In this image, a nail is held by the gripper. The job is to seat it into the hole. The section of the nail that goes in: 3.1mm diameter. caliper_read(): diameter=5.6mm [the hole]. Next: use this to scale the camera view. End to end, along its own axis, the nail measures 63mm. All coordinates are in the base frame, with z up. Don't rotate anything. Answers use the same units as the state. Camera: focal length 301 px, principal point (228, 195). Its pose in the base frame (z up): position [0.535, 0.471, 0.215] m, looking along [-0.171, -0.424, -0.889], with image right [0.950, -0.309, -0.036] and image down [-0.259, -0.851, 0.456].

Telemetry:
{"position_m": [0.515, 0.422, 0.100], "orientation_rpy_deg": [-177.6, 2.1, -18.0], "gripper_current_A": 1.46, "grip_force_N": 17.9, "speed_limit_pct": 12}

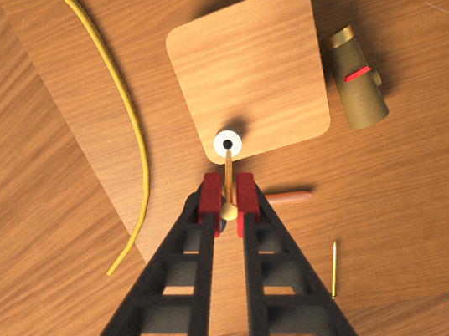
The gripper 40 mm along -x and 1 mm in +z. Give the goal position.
[0.475, 0.422, 0.101]
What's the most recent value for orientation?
[-177.6, 2.1, -18.0]
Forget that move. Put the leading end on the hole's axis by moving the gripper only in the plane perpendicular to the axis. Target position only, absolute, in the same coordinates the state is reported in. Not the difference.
[0.515, 0.423, 0.100]
